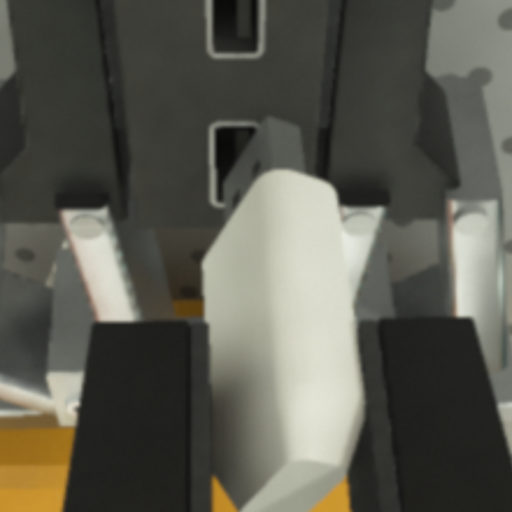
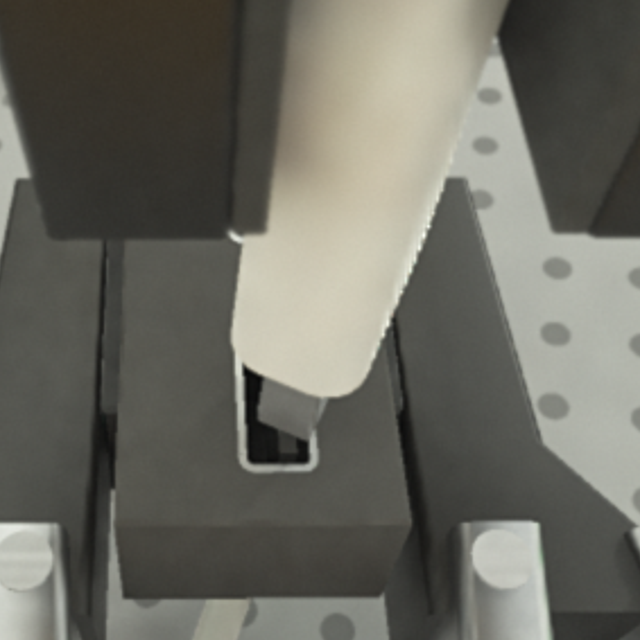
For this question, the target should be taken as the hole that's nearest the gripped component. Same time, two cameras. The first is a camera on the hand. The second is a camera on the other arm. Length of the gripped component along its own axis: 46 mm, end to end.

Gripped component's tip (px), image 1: [260, 155]
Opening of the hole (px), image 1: [235, 166]
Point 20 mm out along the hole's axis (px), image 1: [239, 292]
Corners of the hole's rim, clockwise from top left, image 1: [213, 126], [256, 125], [255, 203], [215, 203]
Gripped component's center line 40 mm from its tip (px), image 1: [286, 438]
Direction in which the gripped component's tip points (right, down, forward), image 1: [-0.06, -0.82, 0.57]
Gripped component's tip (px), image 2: [309, 373]
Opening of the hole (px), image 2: [274, 394]
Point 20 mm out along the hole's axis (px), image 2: [296, 240]
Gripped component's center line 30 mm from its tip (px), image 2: [375, 106]
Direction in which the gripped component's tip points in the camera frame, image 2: [-0.03, 0.61, 0.79]
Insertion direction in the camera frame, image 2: [0.00, 0.61, 0.79]
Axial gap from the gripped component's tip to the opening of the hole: 0.3 mm
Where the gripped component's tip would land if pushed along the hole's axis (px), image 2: [309, 375]
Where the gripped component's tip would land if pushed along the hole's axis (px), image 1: [260, 154]
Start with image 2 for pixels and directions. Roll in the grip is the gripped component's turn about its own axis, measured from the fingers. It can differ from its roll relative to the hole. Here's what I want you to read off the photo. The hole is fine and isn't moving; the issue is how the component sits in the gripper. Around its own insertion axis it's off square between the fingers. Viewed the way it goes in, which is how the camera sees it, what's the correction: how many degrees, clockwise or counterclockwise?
26 degrees counterclockwise
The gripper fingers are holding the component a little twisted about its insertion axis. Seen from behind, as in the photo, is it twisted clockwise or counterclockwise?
Clockwise
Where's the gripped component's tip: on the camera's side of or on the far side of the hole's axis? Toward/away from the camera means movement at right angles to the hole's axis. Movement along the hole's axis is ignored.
Far side
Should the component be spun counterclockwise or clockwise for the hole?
Counterclockwise
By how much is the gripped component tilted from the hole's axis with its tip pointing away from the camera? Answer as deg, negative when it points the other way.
0
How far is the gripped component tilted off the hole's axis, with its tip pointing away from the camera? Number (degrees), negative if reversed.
0
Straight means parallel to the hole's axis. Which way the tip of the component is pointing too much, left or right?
It points too much to the left.
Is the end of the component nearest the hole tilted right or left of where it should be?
left
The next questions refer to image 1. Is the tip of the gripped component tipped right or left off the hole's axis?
Left
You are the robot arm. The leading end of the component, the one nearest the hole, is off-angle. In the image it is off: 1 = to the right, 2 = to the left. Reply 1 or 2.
2
